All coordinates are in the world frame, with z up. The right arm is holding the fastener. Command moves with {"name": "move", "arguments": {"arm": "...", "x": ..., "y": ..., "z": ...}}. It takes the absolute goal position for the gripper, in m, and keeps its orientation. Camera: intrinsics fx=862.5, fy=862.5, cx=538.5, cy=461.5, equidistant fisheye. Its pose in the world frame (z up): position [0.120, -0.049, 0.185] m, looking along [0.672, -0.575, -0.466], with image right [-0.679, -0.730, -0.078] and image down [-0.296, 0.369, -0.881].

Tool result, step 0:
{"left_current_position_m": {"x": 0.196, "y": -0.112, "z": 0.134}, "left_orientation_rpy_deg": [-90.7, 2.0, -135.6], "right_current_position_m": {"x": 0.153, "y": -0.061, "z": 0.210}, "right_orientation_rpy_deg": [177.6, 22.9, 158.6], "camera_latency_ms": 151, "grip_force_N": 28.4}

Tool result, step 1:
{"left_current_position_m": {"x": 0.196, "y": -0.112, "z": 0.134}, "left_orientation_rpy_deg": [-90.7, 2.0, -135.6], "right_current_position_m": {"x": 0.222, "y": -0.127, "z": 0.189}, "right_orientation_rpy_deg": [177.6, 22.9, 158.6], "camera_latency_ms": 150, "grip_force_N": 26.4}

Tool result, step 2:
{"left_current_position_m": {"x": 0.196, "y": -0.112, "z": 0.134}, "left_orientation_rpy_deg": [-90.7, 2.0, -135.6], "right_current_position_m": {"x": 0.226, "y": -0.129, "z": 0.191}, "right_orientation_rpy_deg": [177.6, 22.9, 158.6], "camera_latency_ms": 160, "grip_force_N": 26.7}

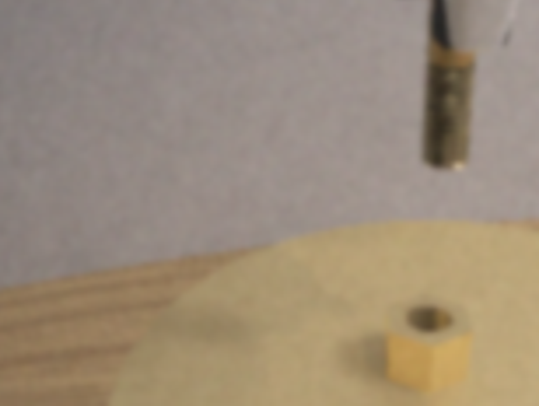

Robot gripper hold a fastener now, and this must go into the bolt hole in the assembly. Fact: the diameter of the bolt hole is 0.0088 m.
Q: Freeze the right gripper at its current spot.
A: {"name": "move", "arguments": {"arm": "right", "x": 0.226, "y": -0.129, "z": 0.191}}
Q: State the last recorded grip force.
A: 26.7 N
